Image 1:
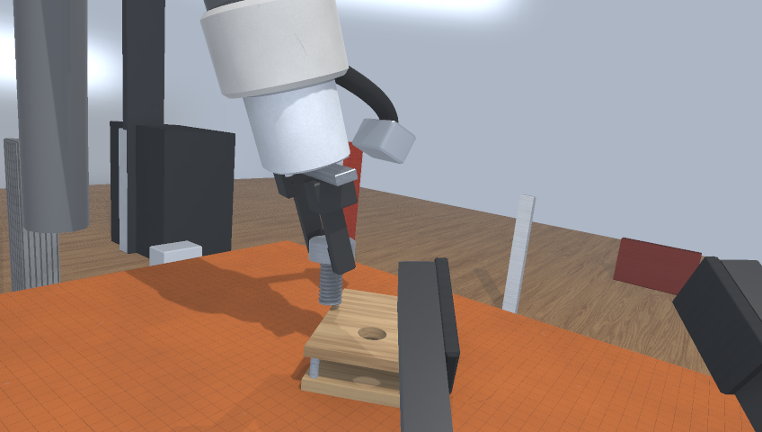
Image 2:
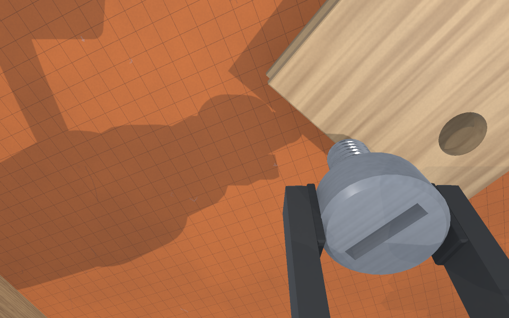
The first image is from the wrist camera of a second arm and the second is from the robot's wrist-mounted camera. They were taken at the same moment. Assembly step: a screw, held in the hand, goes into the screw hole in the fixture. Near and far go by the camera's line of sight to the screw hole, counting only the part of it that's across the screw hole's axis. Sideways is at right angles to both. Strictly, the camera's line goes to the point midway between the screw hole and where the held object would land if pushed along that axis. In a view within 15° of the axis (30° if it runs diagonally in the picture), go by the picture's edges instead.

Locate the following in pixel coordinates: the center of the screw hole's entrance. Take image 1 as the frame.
[372, 333]

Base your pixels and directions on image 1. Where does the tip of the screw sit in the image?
[330, 302]

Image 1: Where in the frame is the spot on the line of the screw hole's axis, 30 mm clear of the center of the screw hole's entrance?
[377, 286]

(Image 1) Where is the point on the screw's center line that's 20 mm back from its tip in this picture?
[331, 273]

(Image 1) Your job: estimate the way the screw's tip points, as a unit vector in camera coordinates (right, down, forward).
[-0.05, 0.99, 0.11]

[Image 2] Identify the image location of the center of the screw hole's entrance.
[462, 134]

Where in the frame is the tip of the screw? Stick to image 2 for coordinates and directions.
[347, 157]

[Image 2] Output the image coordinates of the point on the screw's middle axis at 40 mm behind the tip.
[379, 224]

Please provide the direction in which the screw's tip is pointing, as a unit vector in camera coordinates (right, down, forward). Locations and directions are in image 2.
[0.10, -0.43, 0.90]

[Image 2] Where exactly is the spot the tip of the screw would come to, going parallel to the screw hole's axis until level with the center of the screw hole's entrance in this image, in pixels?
[344, 153]

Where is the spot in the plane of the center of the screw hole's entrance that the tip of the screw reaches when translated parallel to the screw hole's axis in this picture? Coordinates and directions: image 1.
[329, 307]

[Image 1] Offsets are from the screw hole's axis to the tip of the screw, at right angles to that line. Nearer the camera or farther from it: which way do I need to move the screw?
Nearer the camera.

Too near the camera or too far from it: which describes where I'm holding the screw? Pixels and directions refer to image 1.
Too far from it.

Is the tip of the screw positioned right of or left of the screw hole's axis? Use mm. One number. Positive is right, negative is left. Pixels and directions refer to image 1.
-28.5

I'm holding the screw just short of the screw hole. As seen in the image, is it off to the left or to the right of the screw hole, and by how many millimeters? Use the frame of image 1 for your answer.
To the left, 28.5 mm

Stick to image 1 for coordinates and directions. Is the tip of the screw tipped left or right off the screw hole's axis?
right

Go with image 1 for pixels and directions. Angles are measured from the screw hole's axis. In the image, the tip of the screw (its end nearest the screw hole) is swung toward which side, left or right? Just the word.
right

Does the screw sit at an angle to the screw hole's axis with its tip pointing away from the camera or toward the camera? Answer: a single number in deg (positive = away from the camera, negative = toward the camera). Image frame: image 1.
-5

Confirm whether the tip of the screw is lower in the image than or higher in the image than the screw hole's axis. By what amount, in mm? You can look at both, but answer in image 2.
lower, 31.7 mm
